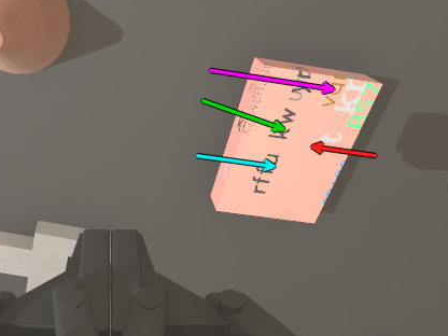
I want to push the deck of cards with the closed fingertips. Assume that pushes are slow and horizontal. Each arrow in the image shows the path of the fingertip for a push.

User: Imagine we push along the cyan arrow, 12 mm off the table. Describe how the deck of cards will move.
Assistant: It slides, and turns counterclockwise by about 20° (seen from above).
